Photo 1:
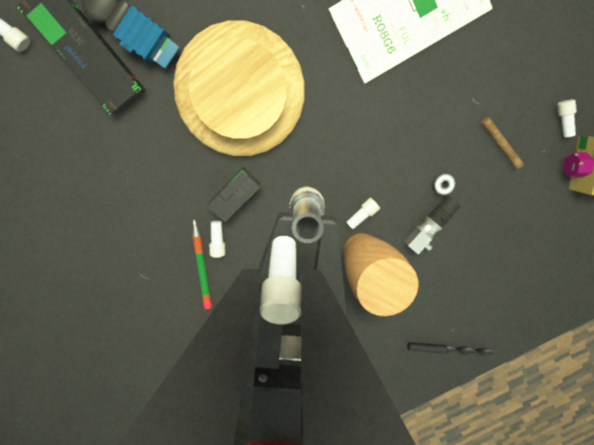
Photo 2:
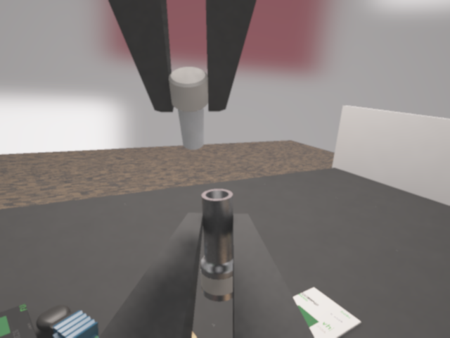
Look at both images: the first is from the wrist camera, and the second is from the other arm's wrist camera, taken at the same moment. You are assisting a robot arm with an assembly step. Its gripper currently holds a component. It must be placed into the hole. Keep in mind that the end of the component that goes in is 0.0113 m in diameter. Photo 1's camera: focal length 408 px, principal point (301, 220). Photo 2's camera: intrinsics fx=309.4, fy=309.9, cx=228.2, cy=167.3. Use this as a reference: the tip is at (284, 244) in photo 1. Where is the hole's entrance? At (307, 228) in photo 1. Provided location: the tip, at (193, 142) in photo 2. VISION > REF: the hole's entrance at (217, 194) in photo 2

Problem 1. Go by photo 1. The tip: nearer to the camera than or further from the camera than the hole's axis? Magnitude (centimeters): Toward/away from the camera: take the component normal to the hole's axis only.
0.00 cm

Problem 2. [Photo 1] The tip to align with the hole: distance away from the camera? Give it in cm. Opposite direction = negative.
0.00

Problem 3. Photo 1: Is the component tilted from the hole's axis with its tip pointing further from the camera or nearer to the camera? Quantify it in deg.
Nearer, 28 degrees

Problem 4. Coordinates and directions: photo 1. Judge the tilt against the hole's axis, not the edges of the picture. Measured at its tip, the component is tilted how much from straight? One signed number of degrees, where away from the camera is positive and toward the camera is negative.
-28°

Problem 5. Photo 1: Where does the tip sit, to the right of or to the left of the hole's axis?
Left

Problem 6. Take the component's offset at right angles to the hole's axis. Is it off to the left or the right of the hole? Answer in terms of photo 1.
left
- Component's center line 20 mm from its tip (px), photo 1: (282, 280)
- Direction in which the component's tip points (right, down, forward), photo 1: [0.01, -0.69, 0.72]
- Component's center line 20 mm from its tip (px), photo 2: (190, 107)
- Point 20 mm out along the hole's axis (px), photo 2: (215, 156)
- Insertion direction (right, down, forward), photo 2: [0.02, 0.96, 0.29]
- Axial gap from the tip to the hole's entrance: 2.73 cm
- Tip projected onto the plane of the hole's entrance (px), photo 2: (196, 195)
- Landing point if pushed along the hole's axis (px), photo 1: (286, 226)
